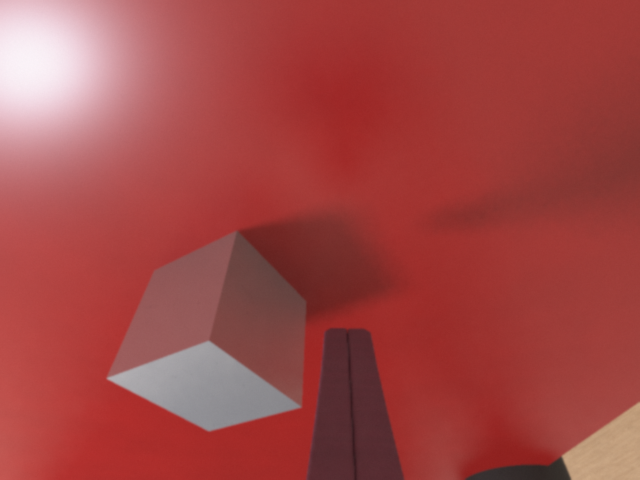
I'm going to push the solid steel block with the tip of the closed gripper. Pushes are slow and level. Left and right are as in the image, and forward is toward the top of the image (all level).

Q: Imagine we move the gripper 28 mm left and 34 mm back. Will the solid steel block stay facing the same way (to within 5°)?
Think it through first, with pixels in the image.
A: The push goes from (347, 331) to (263, 385).
In the image, it goes mostly left.
The center of mass is at (222, 333). Projected to the push's height, it's at (213, 375).
The push's line passes below the center of mass.
Pushing left, below the center of mass, turns it clockwise.
Answer: No.

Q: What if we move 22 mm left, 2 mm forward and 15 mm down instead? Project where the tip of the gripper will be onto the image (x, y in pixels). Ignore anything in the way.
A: (275, 287)

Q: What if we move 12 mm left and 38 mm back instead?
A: (309, 391)

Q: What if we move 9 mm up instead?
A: (347, 358)
